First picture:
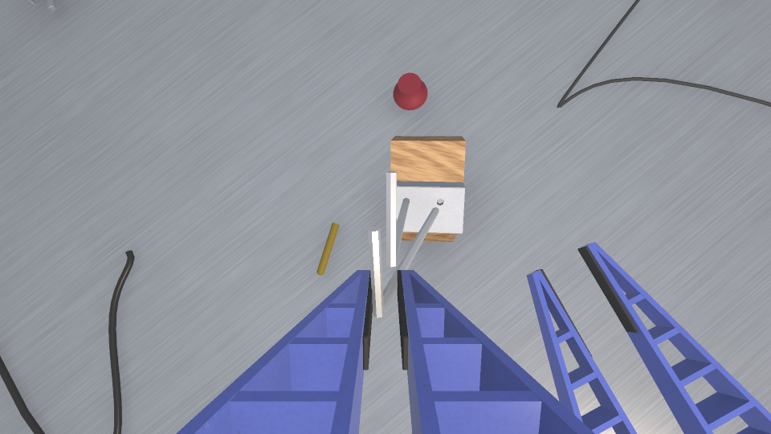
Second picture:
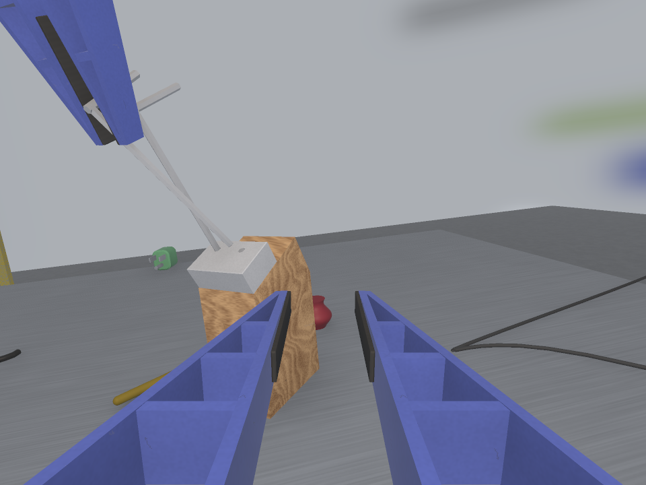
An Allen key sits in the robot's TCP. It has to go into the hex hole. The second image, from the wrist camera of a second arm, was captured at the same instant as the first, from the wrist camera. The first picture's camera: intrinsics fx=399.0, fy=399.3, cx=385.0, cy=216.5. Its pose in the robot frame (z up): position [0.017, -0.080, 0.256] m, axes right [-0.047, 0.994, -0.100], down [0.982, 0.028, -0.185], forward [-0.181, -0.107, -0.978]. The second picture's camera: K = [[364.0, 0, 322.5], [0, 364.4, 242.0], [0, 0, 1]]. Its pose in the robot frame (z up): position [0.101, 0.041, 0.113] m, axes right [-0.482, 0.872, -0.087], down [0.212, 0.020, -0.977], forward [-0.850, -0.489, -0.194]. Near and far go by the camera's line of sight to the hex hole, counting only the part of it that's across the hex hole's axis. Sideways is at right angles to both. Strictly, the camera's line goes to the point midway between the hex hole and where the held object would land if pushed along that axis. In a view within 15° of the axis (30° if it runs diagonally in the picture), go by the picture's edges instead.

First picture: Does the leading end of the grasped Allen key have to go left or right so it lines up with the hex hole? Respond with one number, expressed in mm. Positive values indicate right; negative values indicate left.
+2
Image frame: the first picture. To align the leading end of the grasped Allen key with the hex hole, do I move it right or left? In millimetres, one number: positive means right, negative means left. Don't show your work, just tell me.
+2
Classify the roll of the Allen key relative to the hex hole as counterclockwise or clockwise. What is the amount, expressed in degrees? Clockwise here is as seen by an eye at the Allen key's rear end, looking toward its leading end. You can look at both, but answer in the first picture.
Unclear from this view: probably between 8° clockwise and 27° counterclockwise. I'd look again from closer, or from another side.
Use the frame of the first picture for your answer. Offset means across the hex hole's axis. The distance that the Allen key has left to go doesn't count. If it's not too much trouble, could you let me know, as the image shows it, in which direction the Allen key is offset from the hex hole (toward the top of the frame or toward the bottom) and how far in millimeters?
Toward the bottom of the frame, 2 mm
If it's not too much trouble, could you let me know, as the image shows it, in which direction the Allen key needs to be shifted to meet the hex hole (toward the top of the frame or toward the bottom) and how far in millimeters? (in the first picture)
Toward the top of the frame, 2 mm
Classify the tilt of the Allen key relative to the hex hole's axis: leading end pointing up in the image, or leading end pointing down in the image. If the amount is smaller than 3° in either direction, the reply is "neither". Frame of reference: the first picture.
up
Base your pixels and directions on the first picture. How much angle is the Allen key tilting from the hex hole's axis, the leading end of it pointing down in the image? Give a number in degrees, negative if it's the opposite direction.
-8
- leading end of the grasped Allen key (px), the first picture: [435, 210]
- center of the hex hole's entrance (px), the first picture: [440, 202]
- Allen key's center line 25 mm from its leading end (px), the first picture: [421, 235]
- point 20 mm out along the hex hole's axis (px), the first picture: [441, 214]
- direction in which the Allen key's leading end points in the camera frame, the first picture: [0.33, -0.40, 0.85]
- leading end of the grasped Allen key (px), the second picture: [230, 244]
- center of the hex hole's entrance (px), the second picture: [241, 250]
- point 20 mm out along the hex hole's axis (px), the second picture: [221, 215]
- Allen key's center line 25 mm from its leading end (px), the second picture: [190, 205]
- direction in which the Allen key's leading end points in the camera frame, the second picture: [0.54, 0.66, 0.52]
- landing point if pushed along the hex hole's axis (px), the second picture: [235, 253]
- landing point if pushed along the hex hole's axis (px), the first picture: [435, 207]
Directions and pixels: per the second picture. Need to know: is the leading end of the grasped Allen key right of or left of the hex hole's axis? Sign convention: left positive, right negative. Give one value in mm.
+3
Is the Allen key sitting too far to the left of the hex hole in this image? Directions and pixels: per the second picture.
Yes
